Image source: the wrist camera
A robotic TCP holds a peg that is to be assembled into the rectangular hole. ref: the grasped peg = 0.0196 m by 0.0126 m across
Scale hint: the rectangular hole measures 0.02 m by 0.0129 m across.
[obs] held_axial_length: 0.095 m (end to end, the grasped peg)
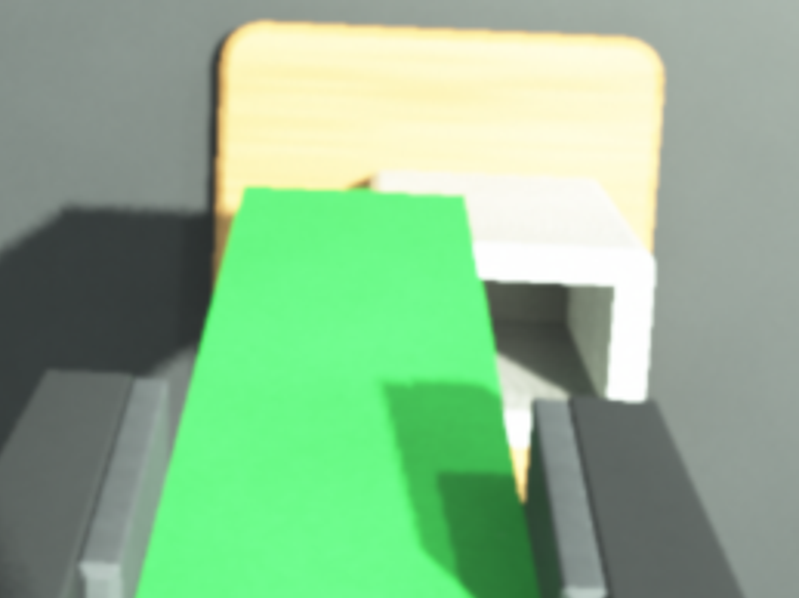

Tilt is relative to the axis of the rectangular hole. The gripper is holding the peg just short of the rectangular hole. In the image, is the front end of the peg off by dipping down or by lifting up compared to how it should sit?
up
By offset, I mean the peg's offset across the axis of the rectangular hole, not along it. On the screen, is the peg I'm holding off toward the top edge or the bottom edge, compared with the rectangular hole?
top
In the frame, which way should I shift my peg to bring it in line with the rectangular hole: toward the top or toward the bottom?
bottom
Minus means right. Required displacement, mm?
-14.5 mm
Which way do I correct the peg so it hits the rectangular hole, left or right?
right
